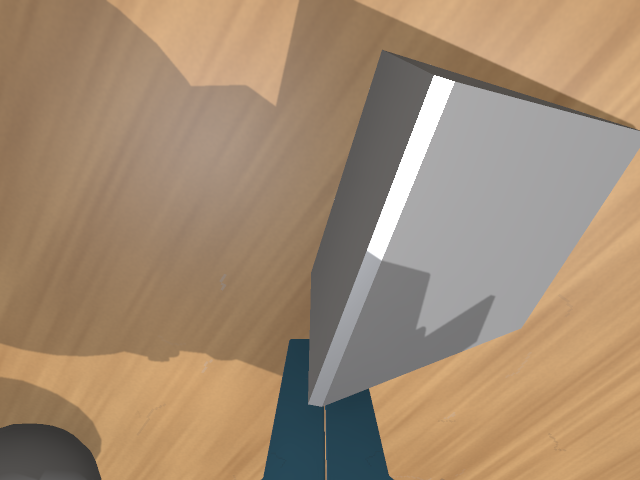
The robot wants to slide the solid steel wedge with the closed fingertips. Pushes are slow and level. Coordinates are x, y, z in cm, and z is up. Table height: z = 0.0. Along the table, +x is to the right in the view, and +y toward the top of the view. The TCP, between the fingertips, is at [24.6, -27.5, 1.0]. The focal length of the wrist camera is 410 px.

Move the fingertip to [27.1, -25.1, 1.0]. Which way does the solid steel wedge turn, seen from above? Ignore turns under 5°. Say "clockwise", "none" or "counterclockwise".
counterclockwise

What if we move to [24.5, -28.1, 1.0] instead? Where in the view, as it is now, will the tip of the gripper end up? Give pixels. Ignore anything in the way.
[322, 401]
